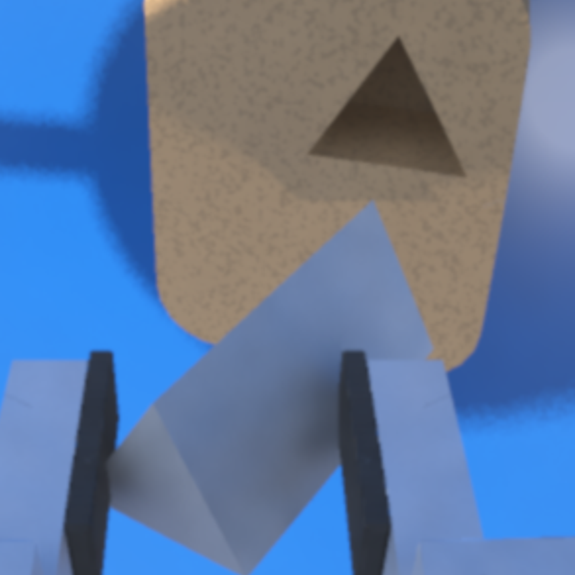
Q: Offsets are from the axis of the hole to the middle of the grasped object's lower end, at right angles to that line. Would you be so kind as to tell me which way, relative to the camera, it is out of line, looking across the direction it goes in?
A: Away from the camera

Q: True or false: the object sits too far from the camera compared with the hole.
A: True

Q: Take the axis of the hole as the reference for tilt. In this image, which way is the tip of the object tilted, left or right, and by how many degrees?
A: Right, 19 degrees

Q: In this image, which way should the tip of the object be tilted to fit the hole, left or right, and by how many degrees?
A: Left, 19 degrees

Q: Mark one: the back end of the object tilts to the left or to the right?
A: left
